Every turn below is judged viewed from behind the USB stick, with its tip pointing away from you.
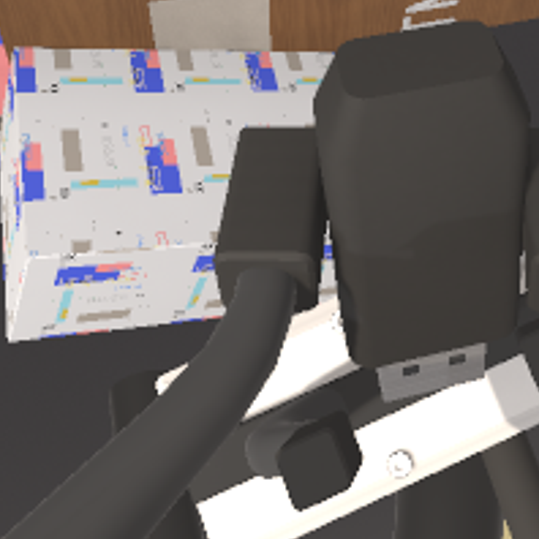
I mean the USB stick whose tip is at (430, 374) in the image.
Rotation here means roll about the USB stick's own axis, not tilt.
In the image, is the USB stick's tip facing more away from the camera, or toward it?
Away
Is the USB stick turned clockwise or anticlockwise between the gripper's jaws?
Anticlockwise
